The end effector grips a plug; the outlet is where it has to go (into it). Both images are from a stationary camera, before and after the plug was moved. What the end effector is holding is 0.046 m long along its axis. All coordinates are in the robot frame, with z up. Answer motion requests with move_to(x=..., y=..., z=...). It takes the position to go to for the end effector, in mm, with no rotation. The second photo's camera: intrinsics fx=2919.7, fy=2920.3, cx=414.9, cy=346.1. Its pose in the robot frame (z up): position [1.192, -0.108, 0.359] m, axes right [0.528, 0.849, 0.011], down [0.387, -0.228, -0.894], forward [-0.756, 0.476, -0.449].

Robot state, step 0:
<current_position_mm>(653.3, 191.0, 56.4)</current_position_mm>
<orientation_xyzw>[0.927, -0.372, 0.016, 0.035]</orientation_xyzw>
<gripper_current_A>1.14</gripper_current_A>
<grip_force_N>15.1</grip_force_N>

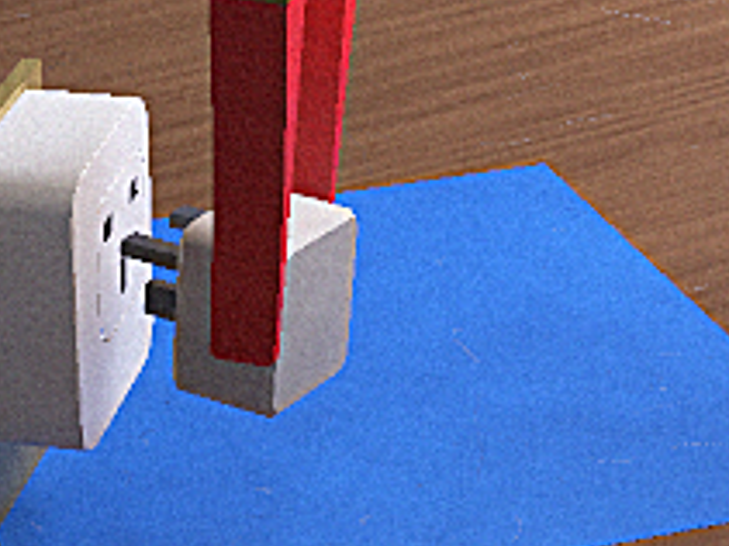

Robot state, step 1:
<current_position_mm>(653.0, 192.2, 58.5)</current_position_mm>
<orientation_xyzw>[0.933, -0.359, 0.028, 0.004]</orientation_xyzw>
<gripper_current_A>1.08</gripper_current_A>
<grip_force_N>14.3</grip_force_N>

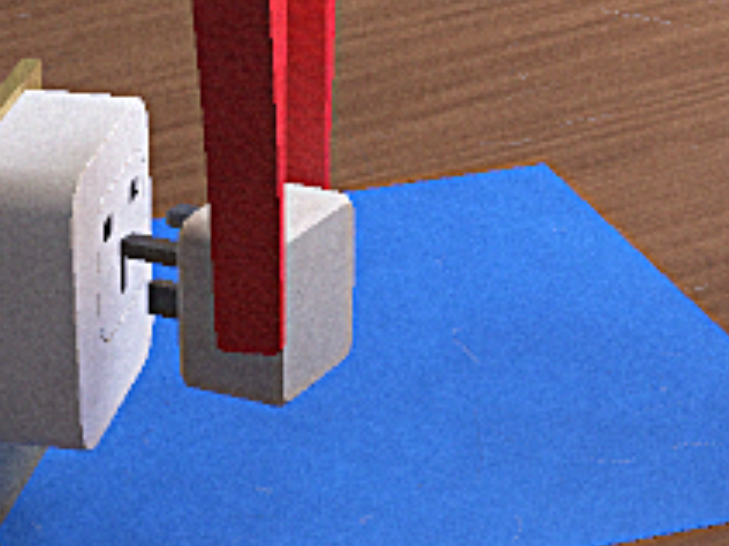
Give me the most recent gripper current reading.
1.08 A

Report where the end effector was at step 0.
(653.3, 191.0, 56.4)
